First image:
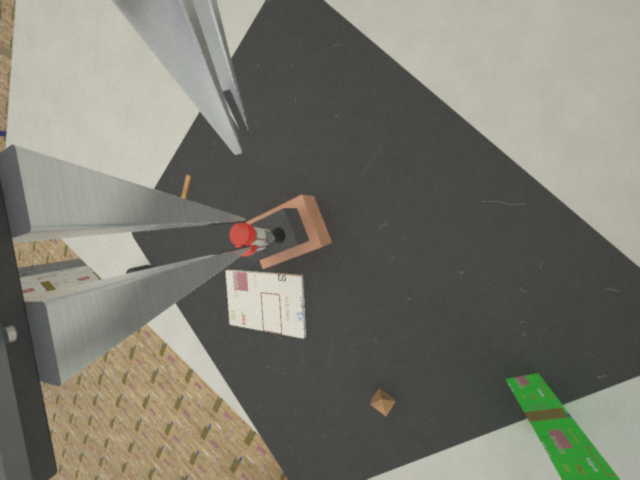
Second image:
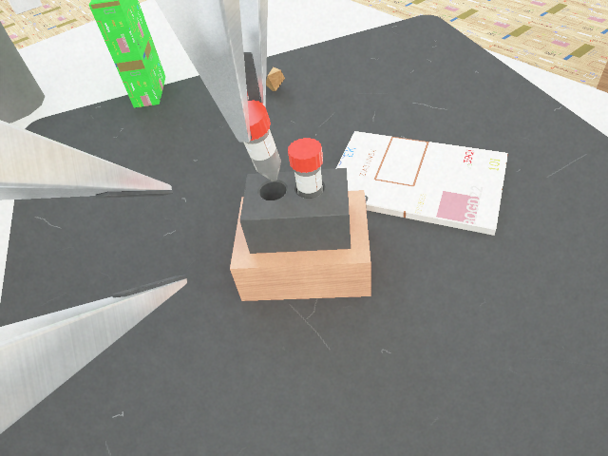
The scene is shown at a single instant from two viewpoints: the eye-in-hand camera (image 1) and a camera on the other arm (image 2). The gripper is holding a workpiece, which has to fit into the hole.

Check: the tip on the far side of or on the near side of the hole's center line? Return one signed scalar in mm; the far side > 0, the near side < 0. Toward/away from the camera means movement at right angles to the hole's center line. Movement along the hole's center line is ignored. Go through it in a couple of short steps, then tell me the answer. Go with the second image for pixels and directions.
The second image: tip at [274, 178], hole at [272, 189]
The first image: tip at [273, 238], hole at [278, 235]
Let g be the gap along the axis, d the offset away from the second image's camera, and s the offset to the right in the second image
s ≈ 2.0 mm
In the second image it looks 5.5 mm out along the axis: 0.74 g + 0.67 d = 5.5
In the first image it looks 1.6 mm across the axis (down is positive): 0.93 d + 0.38 s = 1.6
Solving: g = 6.6 mm, d = 0.9 mm
Answer: 0.9

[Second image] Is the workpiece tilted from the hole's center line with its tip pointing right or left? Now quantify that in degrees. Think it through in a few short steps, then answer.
Tip at [274, 178]
30 mm back along its center line: [258, 140]
If it were straight, that would be at [264, 133]
The difference has a component of 7.7 px left
At about 2.07 px/mm, that's 7.7 / 2.07 = 3.7 mm
Its back end leans asin(3.7 / 30) = 7° that way, so its tip points right
Answer: right, 7°

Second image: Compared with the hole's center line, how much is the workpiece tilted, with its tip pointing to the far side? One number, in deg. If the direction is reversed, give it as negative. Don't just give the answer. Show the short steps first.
If it were straight, the workpiece would be seen about 49° from end-on
It's seen about 42° from end-on
Its back end leans 49 - 42 = 7° to the near side, so its tip points to the far side
Answer: 7
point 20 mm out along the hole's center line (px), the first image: [265, 238]
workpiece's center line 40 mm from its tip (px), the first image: [245, 234]
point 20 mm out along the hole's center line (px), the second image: [266, 161]
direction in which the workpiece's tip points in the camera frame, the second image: [0.20, 0.53, 0.82]
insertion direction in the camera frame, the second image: [0.11, 0.67, 0.74]
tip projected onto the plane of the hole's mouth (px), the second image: [276, 188]
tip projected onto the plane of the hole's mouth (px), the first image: [276, 237]
